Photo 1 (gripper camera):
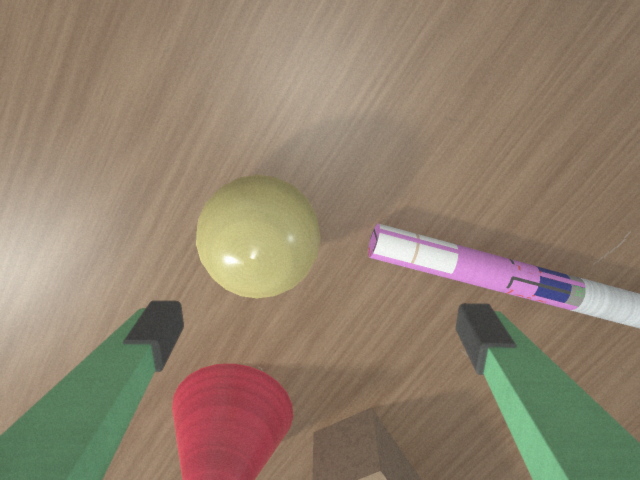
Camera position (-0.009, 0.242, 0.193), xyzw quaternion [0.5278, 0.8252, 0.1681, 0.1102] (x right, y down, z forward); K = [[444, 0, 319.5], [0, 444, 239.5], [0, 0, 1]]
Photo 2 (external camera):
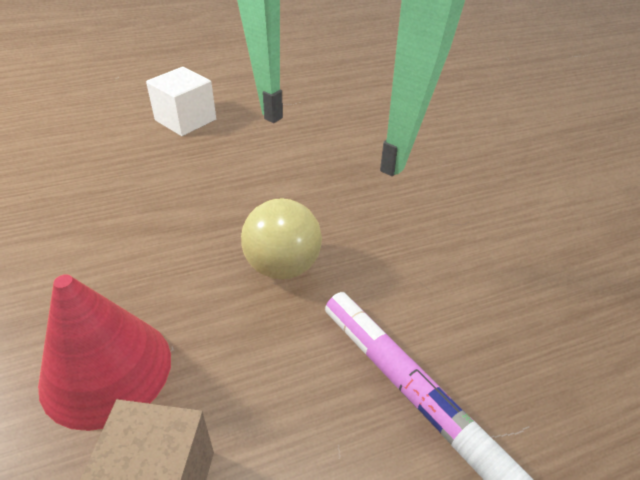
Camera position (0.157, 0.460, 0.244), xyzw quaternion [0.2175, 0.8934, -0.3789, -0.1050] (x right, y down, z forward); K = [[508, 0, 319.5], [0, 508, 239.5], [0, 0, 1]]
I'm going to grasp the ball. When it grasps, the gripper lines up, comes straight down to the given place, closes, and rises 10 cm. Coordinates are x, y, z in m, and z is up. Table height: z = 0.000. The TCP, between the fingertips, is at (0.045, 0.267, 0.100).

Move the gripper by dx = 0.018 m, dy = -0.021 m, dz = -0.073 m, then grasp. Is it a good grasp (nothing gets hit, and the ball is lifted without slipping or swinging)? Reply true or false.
true

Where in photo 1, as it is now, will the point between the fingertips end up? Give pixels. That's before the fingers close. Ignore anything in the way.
(256, 231)

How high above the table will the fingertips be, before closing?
0.028 m

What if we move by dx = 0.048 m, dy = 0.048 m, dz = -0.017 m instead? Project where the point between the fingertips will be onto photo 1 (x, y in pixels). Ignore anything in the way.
(388, 450)

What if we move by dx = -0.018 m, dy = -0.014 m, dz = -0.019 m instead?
(302, 204)

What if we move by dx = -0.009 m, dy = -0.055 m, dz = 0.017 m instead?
(68, 222)
